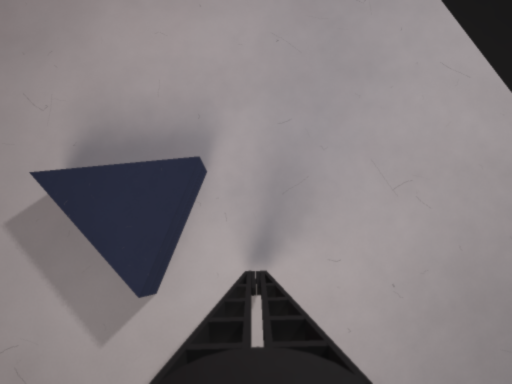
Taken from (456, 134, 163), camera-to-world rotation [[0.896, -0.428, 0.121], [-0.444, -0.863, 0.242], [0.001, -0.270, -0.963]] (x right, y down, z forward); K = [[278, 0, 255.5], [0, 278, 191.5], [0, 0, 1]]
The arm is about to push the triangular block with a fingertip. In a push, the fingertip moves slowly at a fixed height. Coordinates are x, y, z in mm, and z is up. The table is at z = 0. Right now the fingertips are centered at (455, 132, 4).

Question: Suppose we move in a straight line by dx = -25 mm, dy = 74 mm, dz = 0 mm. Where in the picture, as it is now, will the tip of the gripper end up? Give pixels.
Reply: (163, 179)

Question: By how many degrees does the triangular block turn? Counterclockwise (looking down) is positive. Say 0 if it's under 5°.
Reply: 22
